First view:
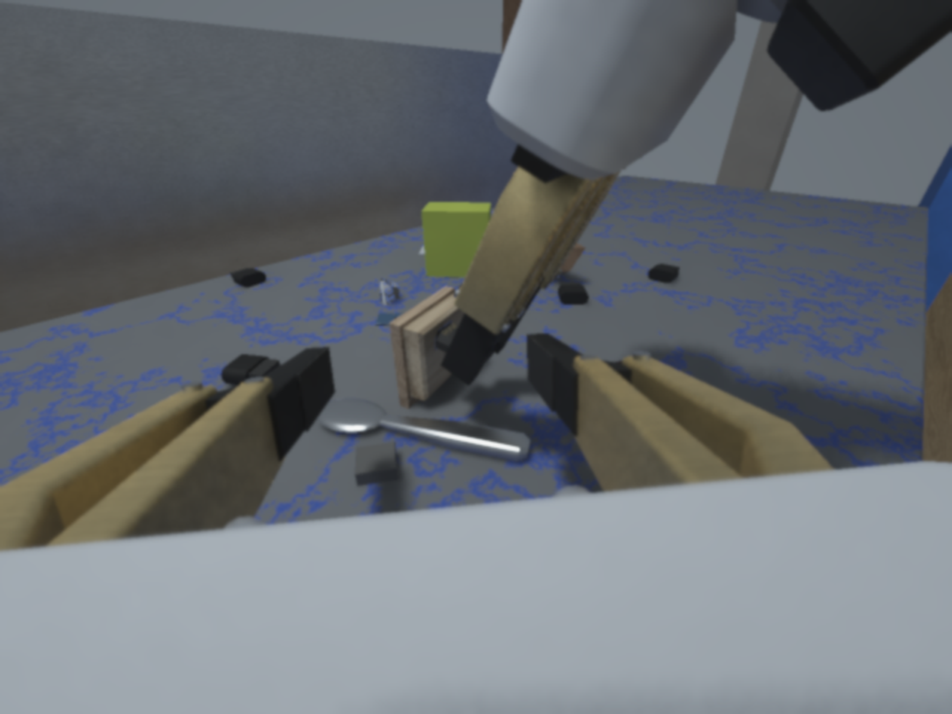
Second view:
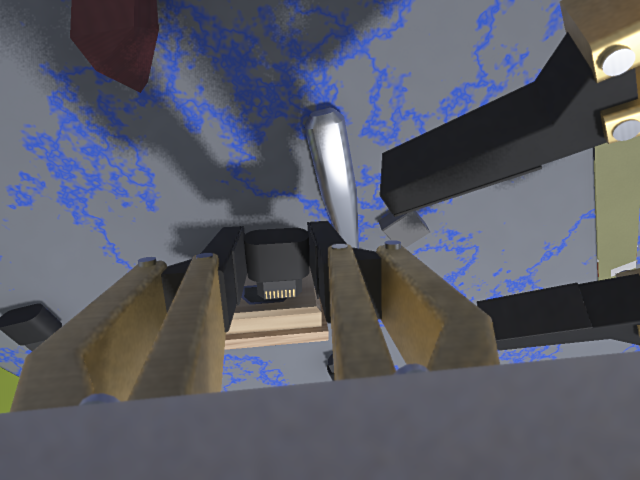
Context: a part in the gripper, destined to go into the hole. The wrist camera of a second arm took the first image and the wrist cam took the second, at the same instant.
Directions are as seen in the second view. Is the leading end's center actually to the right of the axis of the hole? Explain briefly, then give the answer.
Leading end at (280, 292), hole at (266, 293)
Gap along the axis ≈ 4.2 mm
Pushed straight in, it lands at (280, 299)
Its miss has a component of 13.5 px to the right
Scale that way ≈ 2.36 px/mm
Offset = 13.5 / 2.36 = 5.7 mm
So: yes
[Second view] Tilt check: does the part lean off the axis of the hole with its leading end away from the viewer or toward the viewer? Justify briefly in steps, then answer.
Leading end at (280, 292)
20 mm back along its center line: (277, 251)
If it were straight, that would be at (276, 256)
The difference has a component of 6.4 px away from the viewer
At about 1.71 px/mm, that's 6.4 / 1.71 = 3.7 mm
Its rear end leans asin(3.7 / 20) = 11° that way, so its leading end points toward the viewer
So: toward
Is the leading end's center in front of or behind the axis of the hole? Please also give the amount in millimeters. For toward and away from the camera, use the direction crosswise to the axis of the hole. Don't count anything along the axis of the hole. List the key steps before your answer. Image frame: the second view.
The second view: leading end at (280, 292), hole at (266, 293)
The first view: leading end at (445, 333), hole at (444, 333)
Let g be the gap along the axis, d the offset away from the second view's camera, and s the offset to the right in the second view
s ≈ 5.7 mm
In the second view it looks -0.3 mm out along the axis: 0.68 g + 0.73 d - 0.02 s = -0.3
In the first view it looks 0.0 mm across the axis (down is positive): 0.8 d + 0.59 s = 0.0
Solving: g = 4.2 mm, d = -4.2 mm
So: 4.2 mm in front
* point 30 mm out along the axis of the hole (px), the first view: (492, 345)
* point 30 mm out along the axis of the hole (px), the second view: (259, 240)
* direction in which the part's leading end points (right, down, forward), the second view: [0.00, 0.88, 0.48]
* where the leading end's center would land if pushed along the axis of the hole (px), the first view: (438, 332)
